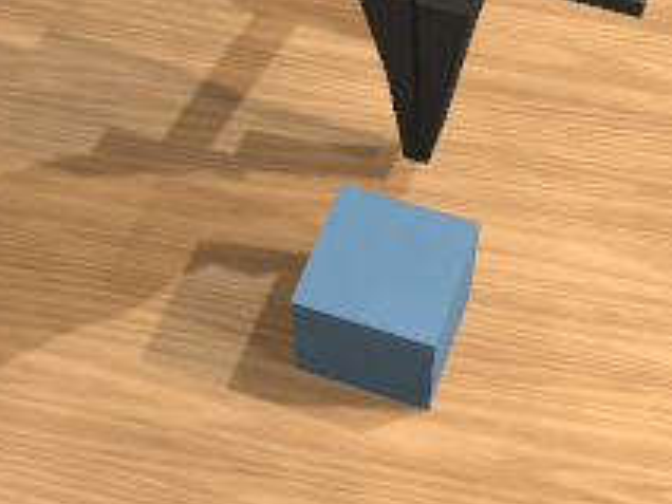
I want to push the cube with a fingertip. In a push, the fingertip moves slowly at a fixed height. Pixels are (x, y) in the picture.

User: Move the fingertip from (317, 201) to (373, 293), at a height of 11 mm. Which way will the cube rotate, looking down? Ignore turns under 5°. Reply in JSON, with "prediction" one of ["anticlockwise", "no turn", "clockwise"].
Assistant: {"prediction": "no turn"}
